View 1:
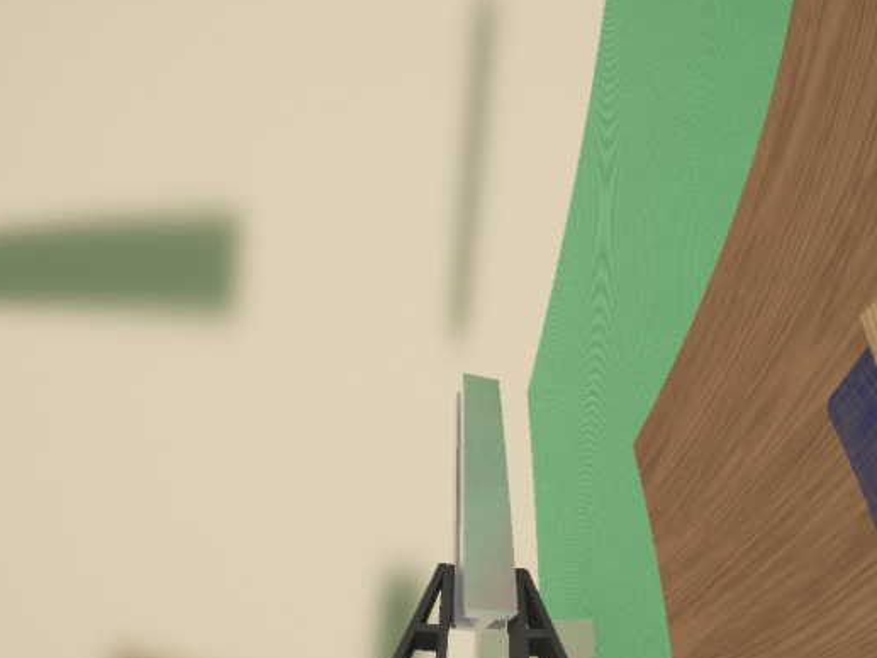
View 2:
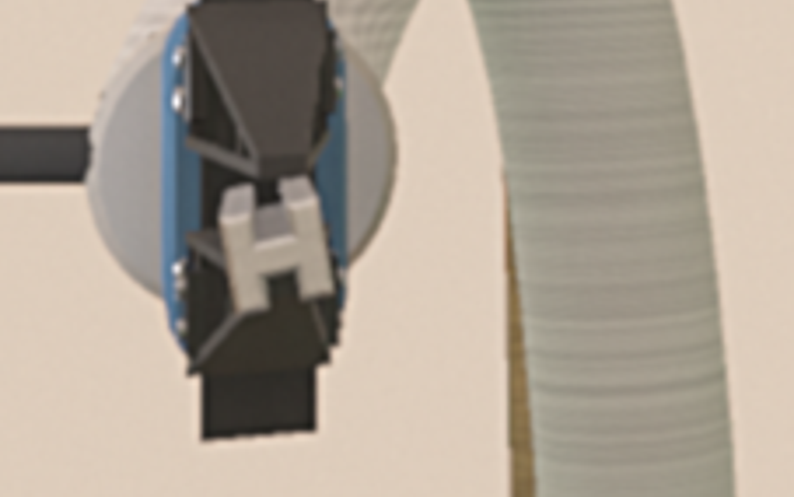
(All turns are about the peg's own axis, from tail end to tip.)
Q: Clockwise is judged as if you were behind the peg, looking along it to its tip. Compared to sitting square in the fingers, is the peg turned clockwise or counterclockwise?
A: clockwise
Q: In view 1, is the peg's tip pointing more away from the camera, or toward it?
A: away
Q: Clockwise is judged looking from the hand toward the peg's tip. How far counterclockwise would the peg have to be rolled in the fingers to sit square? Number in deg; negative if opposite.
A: +9.6
